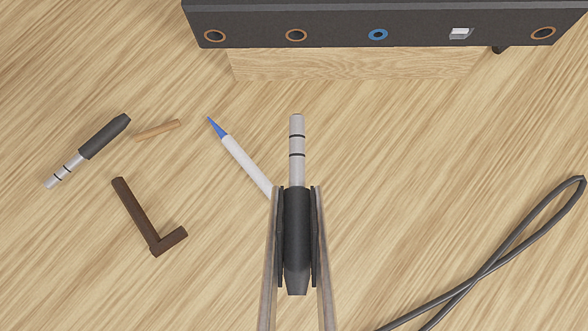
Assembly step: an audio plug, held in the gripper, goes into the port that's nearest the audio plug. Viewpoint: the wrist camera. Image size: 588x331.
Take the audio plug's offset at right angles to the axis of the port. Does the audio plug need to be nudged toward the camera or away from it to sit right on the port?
Toward it
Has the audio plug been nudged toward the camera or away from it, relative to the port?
Away from it
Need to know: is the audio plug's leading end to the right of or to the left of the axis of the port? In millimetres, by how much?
Right, 0.4 mm
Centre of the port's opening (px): [296, 35]
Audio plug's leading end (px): [297, 115]
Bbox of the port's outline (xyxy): [288, 30, 304, 39]
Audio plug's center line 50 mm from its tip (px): [297, 244]
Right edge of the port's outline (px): [304, 35]
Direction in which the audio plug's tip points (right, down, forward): [0.00, -0.96, 0.28]
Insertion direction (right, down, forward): [0.00, -0.96, 0.28]
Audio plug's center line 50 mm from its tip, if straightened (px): [297, 244]
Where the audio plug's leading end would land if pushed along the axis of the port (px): [297, 37]
